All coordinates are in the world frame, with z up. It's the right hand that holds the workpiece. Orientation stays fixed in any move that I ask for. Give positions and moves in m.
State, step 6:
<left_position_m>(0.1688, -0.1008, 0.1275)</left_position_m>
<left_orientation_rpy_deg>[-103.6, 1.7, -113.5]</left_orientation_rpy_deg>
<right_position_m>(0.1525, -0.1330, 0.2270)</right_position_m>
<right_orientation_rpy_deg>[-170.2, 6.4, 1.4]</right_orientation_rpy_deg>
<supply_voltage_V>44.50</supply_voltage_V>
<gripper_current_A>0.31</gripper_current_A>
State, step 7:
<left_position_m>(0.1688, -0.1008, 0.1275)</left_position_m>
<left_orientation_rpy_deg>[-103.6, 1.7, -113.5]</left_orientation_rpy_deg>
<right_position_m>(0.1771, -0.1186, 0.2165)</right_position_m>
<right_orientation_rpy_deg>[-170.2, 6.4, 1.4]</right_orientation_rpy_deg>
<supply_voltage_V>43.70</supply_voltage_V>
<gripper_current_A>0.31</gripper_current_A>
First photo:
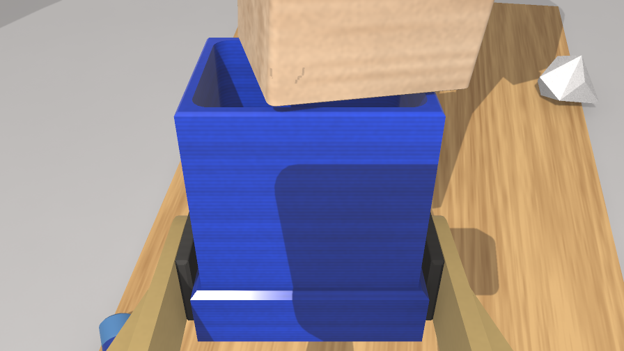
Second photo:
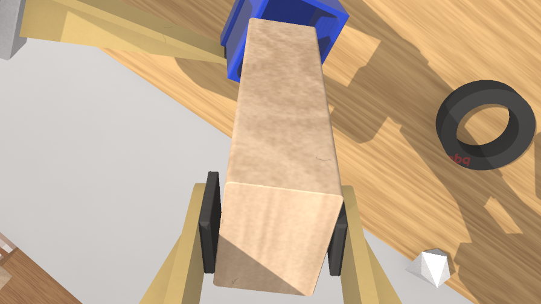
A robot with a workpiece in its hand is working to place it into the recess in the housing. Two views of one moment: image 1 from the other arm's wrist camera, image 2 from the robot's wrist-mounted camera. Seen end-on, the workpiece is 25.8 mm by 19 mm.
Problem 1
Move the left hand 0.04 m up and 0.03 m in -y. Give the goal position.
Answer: (0.1688, -0.1308, 0.1675)

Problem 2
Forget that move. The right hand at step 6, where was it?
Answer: (0.1525, -0.1330, 0.2270)

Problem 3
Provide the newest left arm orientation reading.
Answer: [-103.6, 1.7, -113.5]
